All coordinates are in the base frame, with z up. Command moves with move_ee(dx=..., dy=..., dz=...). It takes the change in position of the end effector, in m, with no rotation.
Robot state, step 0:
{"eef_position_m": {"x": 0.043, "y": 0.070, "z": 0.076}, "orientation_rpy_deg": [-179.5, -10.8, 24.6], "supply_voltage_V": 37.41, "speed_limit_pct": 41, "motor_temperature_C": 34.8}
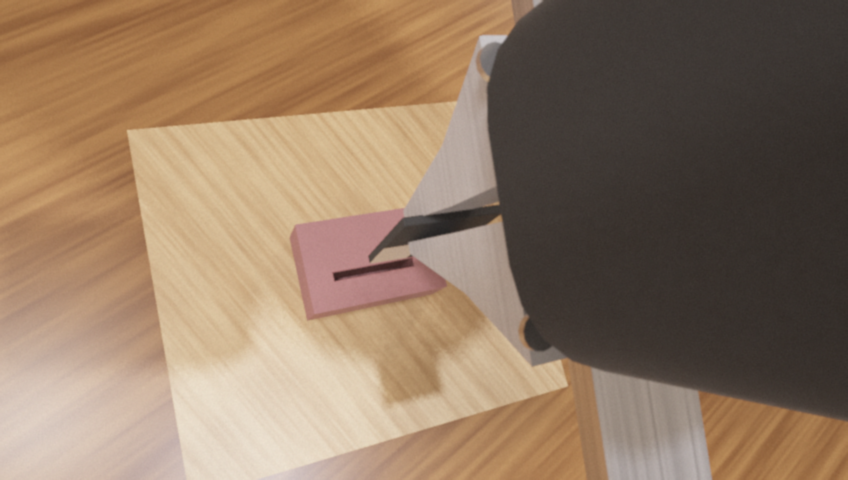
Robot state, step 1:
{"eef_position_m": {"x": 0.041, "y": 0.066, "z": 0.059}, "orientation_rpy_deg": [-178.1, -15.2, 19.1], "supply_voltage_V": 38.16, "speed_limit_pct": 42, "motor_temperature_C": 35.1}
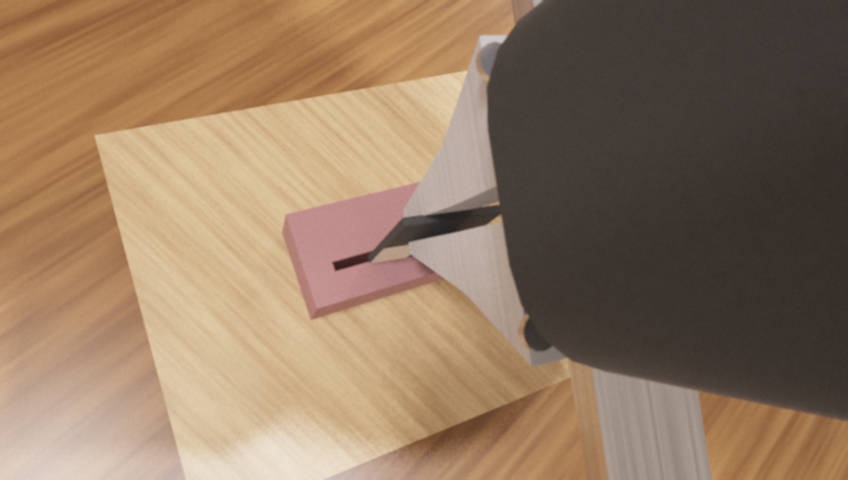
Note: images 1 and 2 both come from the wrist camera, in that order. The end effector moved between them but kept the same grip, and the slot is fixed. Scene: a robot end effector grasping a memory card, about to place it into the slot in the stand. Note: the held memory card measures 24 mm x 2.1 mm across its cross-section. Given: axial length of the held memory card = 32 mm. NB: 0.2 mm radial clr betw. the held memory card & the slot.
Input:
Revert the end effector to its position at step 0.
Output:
move_ee(dx=0.002, dy=0.004, dz=0.017)
